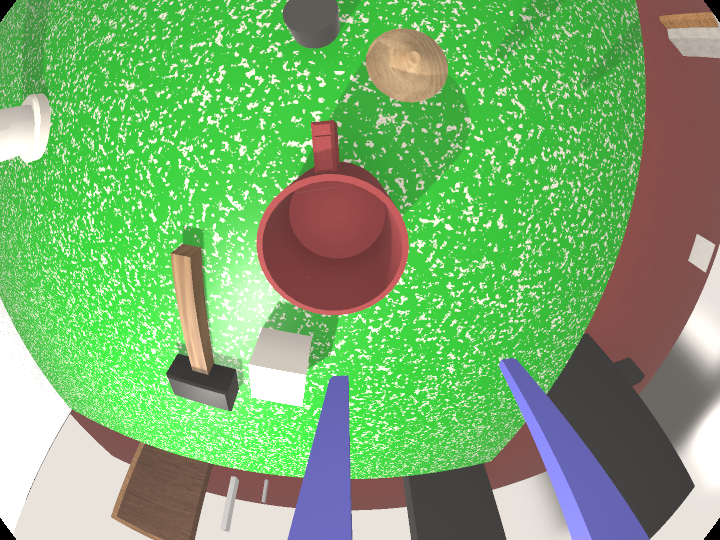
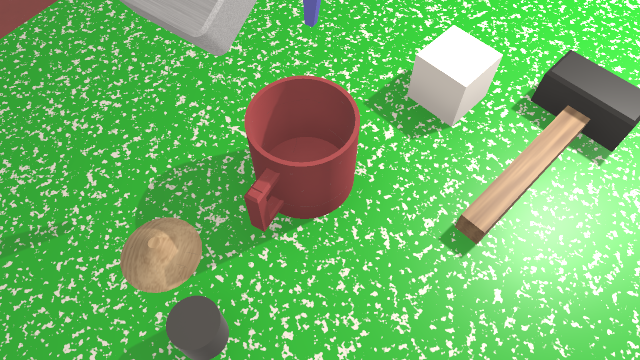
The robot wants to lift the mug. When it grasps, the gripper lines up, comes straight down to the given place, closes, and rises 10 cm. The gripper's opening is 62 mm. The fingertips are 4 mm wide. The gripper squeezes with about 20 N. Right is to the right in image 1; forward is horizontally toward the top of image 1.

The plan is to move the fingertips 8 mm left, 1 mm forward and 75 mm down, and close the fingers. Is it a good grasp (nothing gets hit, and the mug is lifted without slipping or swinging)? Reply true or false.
true

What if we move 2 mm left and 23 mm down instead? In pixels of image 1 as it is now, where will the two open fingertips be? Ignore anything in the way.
[342, 338] and [476, 329]

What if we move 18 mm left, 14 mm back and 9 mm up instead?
[304, 417] and [460, 406]
